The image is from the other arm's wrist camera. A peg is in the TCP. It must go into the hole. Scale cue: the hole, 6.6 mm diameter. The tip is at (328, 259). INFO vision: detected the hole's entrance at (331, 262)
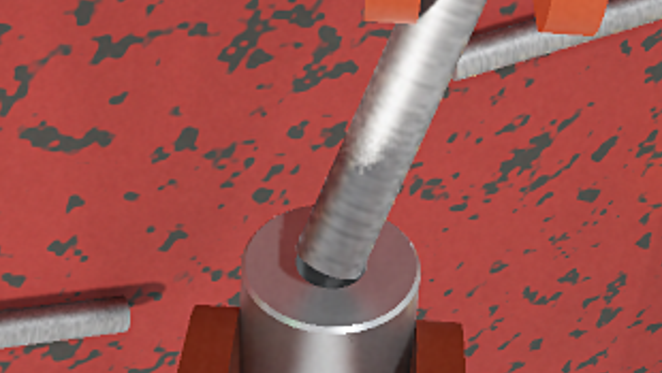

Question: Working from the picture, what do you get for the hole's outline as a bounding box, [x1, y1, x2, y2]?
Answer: [295, 237, 366, 288]
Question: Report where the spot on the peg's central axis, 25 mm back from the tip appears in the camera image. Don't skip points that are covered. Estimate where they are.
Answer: (441, 10)
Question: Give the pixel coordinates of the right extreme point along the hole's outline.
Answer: (366, 264)
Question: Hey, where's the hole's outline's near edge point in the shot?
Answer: (329, 288)
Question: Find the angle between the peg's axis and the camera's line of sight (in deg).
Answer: 67°
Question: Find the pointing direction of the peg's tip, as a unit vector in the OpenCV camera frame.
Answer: [-0.39, 0.89, 0.25]
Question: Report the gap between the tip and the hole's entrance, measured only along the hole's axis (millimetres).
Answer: 3.5 mm
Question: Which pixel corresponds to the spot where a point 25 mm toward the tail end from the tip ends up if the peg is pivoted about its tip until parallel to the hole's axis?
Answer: (340, 34)
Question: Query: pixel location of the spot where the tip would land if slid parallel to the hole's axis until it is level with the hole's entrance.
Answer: (326, 287)
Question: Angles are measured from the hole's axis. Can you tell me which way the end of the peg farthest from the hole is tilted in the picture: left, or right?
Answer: Right
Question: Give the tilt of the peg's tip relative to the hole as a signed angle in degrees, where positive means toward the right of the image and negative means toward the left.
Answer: -20°
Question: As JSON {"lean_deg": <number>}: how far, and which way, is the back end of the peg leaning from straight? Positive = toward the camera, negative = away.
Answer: {"lean_deg": -21}
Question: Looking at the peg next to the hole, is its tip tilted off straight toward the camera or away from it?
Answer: Its tip is tilted off toward the camera.
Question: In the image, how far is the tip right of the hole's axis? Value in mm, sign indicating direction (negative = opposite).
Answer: -0.3
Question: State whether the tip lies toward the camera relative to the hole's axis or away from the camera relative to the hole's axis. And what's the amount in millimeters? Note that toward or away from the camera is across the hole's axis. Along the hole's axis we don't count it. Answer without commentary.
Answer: Toward, 3.1 mm
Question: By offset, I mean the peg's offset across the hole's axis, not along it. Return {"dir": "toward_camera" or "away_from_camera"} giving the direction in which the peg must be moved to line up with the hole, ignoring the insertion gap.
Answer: {"dir": "away_from_camera"}
